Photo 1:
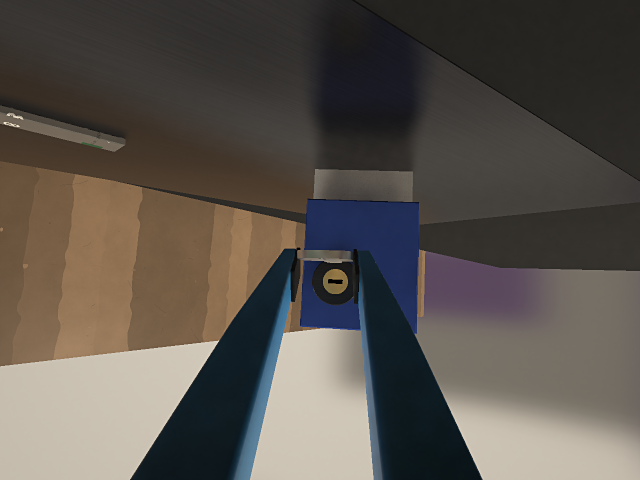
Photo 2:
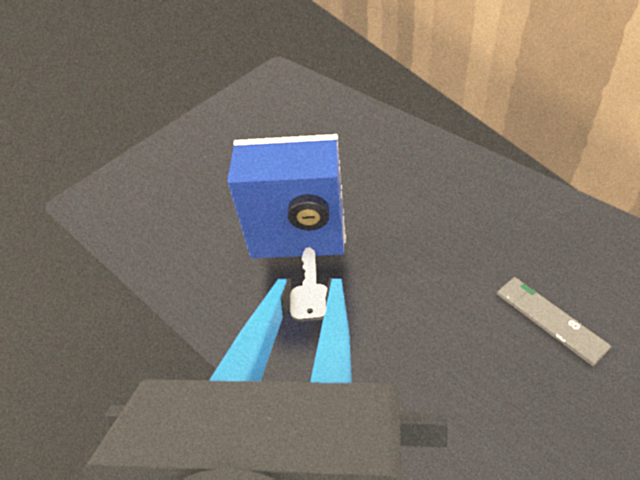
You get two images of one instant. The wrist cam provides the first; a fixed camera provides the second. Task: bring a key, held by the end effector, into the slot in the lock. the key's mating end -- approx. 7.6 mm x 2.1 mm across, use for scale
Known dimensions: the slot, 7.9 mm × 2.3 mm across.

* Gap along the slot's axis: 16 mm
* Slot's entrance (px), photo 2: [308, 217]
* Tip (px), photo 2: [308, 248]
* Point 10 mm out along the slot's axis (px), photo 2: [307, 229]
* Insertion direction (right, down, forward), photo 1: [0.09, 0.11, 0.99]
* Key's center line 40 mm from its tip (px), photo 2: [309, 304]
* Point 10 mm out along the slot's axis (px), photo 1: [334, 281]
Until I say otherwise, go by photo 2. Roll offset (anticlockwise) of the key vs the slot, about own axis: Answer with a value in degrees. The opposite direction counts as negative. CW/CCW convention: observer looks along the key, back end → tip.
1
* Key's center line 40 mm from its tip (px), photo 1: [325, 255]
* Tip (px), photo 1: [336, 260]
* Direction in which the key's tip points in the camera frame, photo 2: [-0.04, -0.76, 0.65]
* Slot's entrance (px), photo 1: [335, 281]
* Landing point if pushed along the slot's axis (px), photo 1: [337, 262]
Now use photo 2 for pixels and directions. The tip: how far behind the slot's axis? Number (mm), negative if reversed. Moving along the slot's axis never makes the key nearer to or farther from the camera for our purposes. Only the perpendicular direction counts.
10
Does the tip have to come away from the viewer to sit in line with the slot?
No
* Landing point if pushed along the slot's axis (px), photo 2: [308, 228]
